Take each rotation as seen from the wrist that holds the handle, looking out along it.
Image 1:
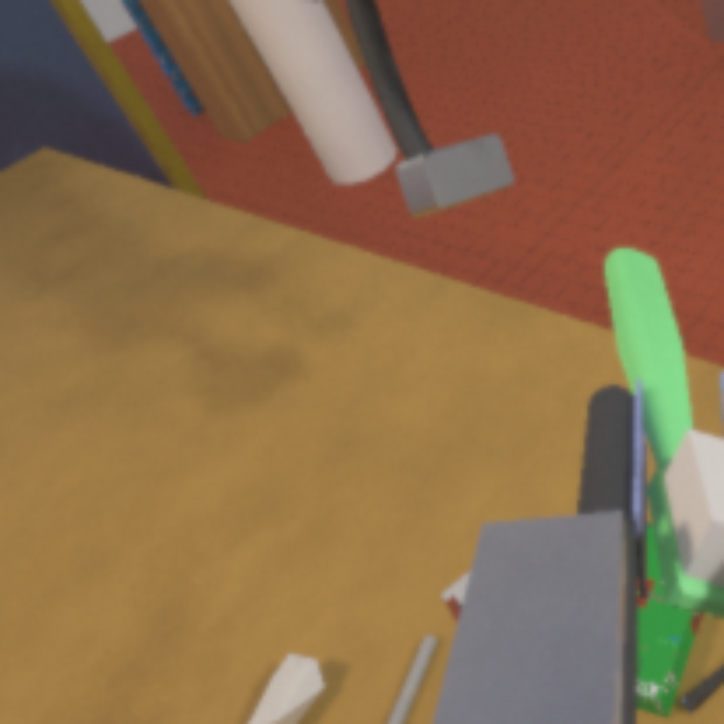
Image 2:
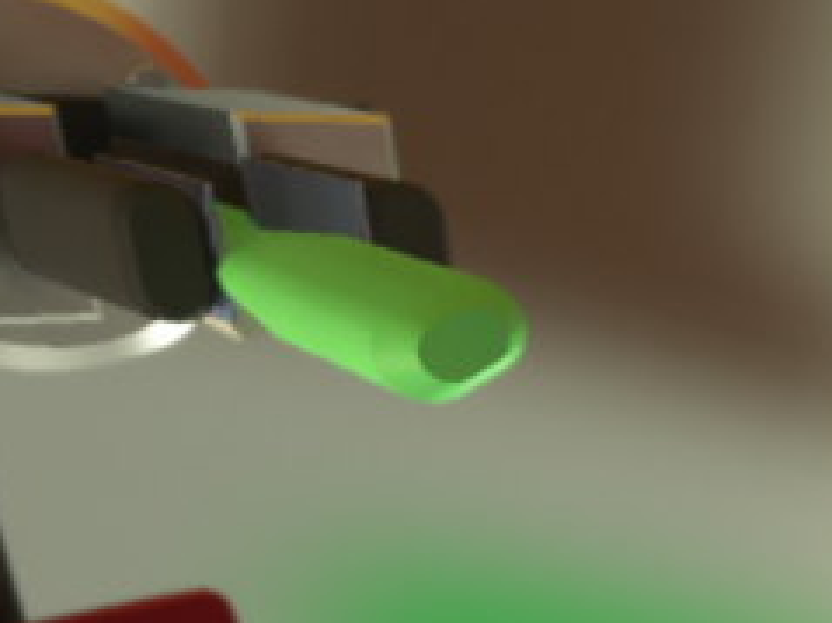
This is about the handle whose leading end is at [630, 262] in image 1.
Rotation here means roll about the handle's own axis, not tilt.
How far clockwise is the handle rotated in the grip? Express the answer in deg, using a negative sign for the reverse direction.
28
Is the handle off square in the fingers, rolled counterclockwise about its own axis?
No
